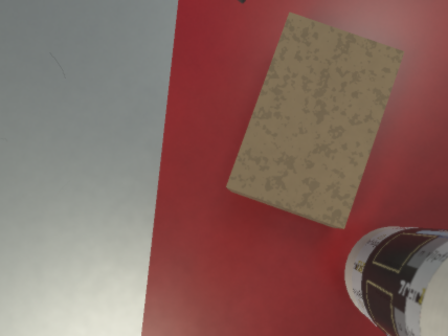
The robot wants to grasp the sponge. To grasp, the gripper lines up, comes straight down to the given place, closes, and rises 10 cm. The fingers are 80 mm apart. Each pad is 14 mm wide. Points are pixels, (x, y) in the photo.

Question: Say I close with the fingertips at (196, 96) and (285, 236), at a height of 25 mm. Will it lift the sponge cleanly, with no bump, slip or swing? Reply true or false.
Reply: false
